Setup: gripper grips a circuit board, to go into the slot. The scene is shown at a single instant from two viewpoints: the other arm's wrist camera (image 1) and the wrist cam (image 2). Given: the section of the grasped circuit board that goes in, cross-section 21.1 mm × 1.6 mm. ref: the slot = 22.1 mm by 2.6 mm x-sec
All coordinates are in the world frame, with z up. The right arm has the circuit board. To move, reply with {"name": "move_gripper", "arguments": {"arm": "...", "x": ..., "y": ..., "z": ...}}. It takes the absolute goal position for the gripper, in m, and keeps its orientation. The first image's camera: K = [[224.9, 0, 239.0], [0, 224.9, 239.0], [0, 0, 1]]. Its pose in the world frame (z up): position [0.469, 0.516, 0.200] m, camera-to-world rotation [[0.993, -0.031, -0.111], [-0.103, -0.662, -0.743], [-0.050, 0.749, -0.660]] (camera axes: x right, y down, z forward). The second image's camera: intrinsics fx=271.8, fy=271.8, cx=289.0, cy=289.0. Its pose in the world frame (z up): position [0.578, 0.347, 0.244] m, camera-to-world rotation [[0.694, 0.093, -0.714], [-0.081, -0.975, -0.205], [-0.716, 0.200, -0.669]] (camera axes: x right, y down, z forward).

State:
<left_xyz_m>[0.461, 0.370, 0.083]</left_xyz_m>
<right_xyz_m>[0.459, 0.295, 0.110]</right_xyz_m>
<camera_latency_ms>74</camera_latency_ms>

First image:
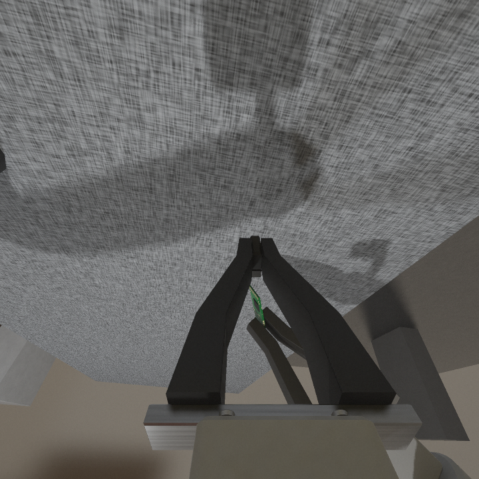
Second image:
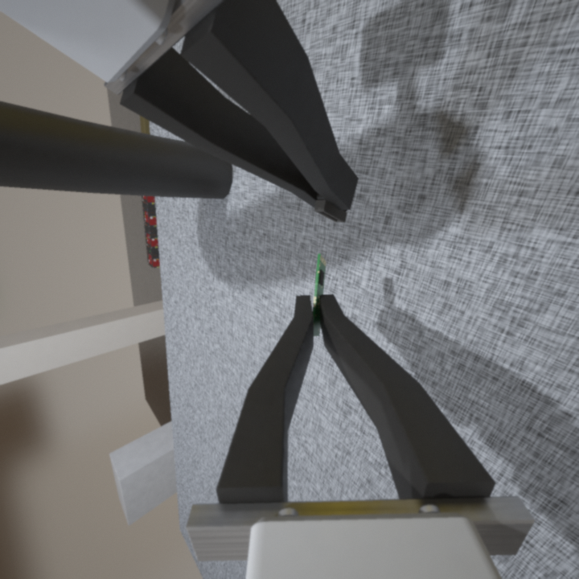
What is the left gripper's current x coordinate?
0.461 m
